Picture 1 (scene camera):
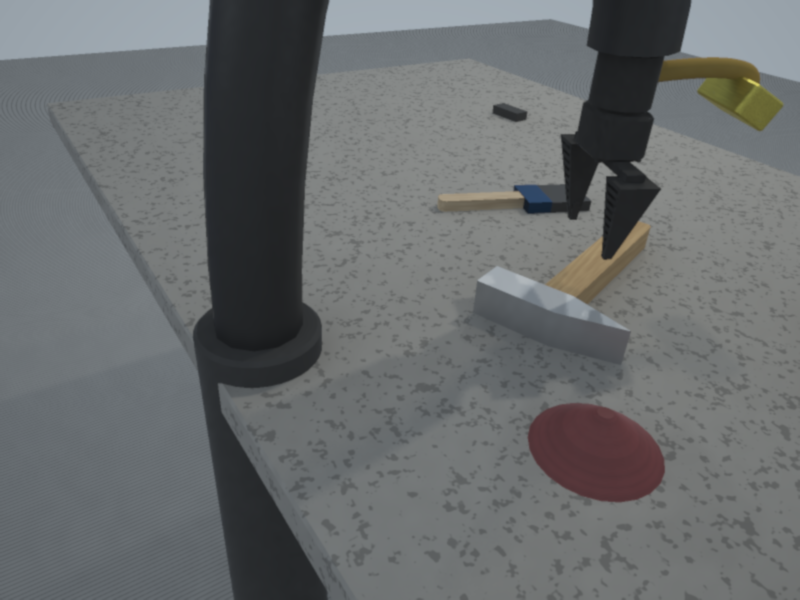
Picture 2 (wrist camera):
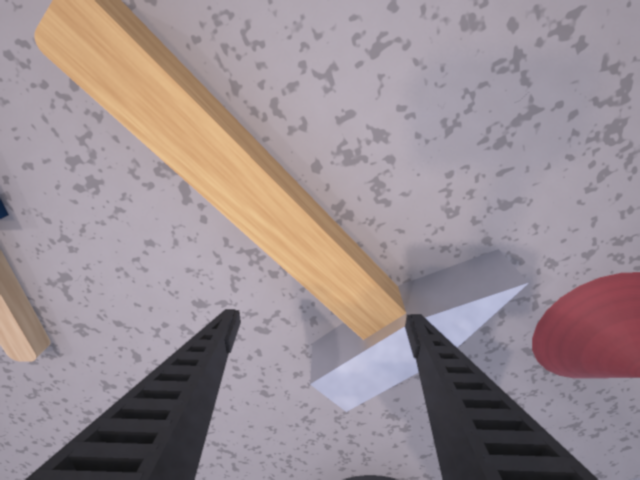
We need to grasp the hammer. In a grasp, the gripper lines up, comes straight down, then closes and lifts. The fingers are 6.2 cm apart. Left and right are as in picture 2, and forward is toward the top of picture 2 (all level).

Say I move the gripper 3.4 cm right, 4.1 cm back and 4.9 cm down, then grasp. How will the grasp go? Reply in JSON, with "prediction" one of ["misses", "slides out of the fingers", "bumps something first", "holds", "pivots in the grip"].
{"prediction": "bumps something first"}

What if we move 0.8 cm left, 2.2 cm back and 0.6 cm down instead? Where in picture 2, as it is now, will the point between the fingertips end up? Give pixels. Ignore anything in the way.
[303, 350]

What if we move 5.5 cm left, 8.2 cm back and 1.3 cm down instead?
[218, 419]
